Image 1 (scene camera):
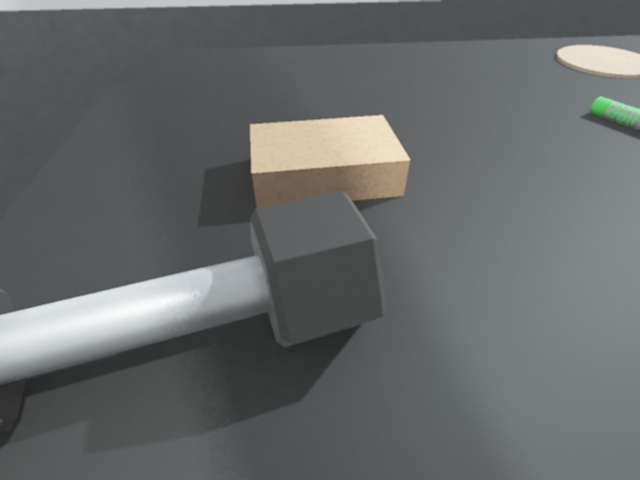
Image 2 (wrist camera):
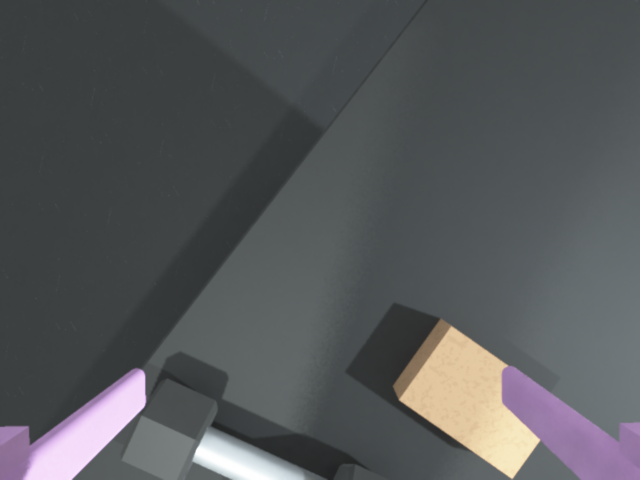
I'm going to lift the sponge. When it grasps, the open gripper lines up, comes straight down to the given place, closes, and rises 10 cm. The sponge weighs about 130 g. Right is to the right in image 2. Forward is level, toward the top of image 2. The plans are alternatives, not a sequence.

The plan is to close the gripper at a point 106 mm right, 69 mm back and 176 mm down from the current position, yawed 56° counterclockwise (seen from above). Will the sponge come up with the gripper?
Yes.

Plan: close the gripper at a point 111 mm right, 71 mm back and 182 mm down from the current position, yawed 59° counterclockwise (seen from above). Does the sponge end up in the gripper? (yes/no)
yes

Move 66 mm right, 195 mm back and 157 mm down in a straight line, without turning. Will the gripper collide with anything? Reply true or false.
false
